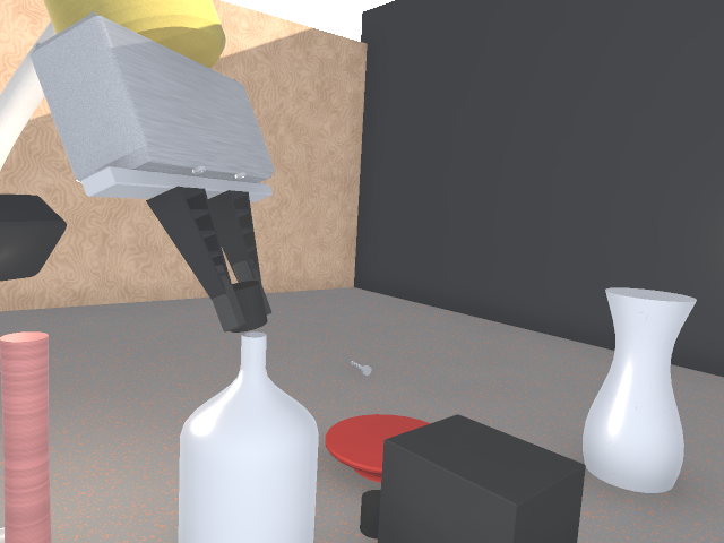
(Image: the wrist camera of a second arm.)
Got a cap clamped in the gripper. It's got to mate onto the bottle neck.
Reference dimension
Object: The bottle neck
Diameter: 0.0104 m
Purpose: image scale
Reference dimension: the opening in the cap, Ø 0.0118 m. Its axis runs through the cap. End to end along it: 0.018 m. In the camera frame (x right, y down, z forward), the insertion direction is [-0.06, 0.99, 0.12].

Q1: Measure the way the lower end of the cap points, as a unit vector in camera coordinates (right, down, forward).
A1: [0.17, 0.97, 0.20]
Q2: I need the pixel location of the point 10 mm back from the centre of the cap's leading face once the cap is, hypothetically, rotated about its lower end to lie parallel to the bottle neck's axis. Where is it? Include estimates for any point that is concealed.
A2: [248, 302]
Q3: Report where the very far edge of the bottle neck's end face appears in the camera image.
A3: [254, 331]
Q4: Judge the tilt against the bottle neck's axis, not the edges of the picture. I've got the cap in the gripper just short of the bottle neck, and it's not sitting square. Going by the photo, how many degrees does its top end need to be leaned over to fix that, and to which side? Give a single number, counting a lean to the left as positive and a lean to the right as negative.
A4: -13°
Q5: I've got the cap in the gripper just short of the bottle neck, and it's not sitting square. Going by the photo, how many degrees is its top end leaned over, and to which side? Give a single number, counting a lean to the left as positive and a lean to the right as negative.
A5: 13°
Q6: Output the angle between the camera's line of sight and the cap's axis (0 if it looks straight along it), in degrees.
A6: 75
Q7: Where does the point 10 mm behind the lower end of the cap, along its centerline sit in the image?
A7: [243, 303]
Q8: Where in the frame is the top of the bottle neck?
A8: [254, 334]
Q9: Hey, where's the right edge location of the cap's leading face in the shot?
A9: [267, 321]
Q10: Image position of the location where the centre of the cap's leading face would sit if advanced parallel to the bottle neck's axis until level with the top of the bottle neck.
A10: [247, 333]
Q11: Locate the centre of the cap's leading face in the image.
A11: [248, 325]
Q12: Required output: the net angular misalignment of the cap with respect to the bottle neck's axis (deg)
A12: 14
